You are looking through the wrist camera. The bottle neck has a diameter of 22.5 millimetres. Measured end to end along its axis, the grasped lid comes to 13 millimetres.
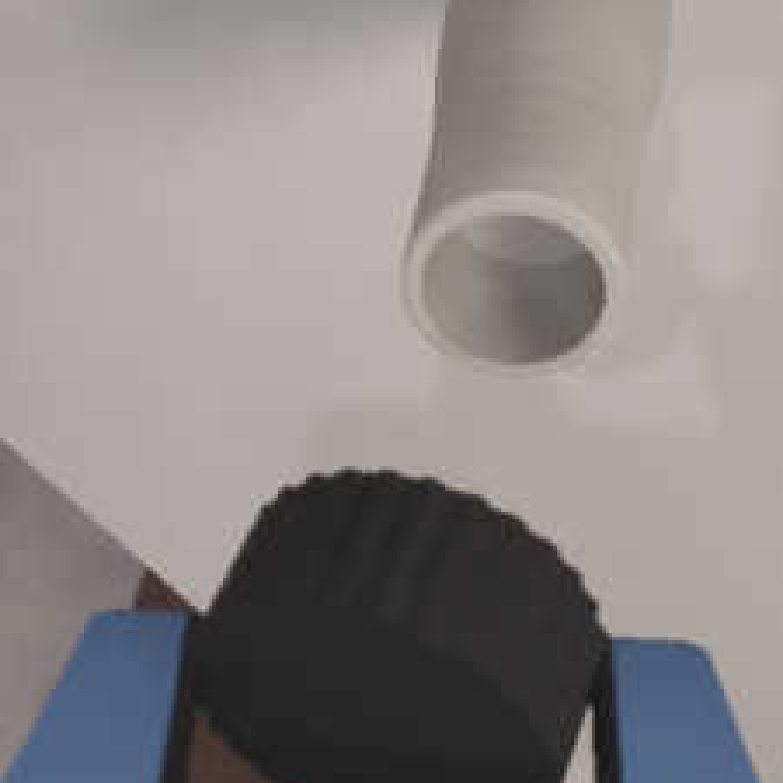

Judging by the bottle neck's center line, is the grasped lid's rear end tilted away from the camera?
yes

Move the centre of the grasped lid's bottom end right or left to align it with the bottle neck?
right

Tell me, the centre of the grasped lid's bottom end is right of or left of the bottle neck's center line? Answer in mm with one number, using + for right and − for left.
-2.8

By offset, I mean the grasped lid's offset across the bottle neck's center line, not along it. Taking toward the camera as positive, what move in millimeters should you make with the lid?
-5.9 mm

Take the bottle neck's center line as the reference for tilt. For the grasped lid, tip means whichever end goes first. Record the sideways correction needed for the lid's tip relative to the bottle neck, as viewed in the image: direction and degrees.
Left, 10.1°

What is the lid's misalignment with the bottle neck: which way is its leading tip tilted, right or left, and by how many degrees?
Right, 10.1 degrees
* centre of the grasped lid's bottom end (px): (423, 604)
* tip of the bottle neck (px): (512, 293)
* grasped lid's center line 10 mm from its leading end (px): (380, 706)
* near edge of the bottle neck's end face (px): (529, 200)
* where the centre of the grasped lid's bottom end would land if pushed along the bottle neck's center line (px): (492, 238)
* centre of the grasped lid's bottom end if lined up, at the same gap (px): (450, 655)
